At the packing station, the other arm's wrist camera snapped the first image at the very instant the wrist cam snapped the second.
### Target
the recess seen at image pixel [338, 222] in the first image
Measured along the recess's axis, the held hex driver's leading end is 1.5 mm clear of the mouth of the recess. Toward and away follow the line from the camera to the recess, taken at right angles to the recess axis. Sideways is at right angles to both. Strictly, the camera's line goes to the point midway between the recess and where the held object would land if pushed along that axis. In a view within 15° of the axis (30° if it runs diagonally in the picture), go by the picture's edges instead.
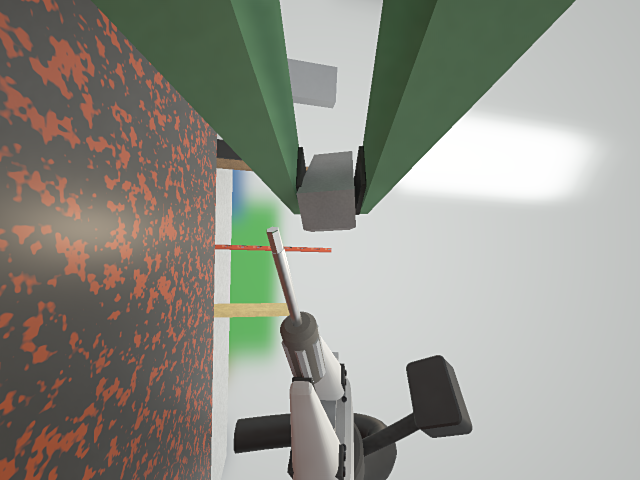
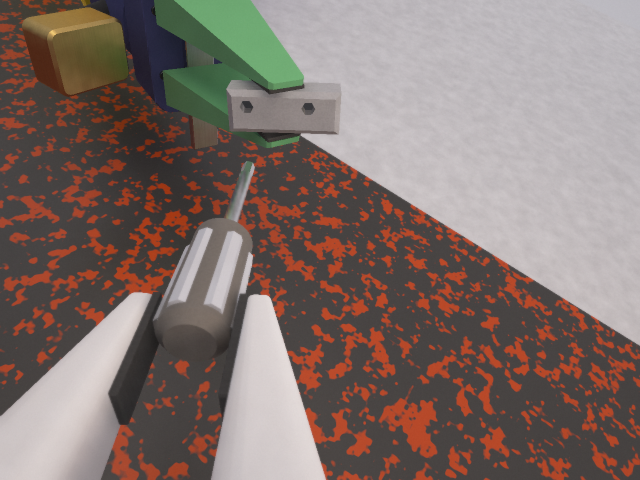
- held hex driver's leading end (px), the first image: (272, 229)
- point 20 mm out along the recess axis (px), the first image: (341, 263)
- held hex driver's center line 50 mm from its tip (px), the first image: (294, 313)
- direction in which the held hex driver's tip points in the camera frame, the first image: [-0.11, -0.83, -0.55]
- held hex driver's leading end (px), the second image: (249, 165)
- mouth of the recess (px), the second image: (246, 107)
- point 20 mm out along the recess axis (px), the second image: (239, 124)
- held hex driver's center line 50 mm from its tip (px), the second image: (229, 225)
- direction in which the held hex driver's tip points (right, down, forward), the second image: [0.02, -0.56, 0.83]
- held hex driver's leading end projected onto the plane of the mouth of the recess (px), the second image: (249, 164)
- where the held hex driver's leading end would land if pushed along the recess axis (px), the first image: (271, 226)
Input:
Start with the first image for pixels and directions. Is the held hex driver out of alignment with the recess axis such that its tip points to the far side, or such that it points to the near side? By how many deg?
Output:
far side, 1°
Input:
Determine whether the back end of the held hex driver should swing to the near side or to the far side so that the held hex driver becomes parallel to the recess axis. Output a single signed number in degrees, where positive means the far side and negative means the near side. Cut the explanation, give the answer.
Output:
1
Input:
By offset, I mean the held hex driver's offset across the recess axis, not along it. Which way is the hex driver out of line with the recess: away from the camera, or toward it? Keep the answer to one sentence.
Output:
It is out of line away from the camera.
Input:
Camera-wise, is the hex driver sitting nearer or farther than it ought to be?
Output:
farther
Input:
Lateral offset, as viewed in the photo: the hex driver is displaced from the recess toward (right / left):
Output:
Left
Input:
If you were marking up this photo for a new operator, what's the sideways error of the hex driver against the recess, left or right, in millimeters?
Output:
Left, 25.7 mm
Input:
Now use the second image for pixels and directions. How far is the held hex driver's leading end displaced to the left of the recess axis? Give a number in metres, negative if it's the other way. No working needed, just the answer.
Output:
-0.0093
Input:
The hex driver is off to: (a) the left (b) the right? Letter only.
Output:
b
